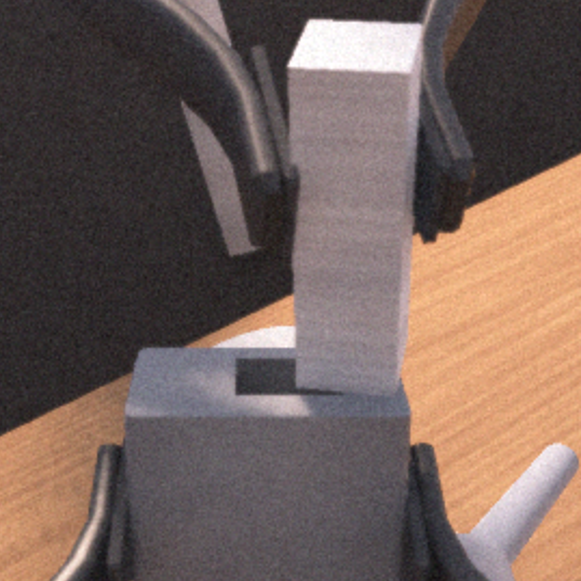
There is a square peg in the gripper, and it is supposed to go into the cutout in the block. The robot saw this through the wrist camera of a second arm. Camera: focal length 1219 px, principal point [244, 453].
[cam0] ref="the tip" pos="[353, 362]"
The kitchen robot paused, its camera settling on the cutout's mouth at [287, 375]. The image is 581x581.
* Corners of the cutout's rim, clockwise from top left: [236, 357], [336, 357], [343, 394], [235, 395]
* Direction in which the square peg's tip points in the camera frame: [0.05, 0.76, 0.65]
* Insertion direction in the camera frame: [0.00, 0.91, 0.42]
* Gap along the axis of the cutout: 2.4 mm
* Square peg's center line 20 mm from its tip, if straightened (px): [358, 226]
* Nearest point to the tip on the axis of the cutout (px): [288, 360]

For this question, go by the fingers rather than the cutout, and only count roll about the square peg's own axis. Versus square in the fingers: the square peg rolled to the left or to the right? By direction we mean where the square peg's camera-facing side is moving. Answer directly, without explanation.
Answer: Left

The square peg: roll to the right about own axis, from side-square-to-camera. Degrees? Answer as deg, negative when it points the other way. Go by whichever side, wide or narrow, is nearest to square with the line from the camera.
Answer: -8

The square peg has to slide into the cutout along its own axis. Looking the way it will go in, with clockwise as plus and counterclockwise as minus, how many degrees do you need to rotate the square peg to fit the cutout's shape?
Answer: -13°

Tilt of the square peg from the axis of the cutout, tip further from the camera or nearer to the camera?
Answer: Further

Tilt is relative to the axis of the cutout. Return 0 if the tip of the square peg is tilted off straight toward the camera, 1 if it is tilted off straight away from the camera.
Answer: 1

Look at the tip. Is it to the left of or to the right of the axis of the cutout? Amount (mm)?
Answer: 9.4 mm right

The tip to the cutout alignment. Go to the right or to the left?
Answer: Left

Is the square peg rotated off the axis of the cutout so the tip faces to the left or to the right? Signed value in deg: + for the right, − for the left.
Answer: 2

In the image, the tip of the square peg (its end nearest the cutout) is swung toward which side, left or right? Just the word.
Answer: right
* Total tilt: 16 deg
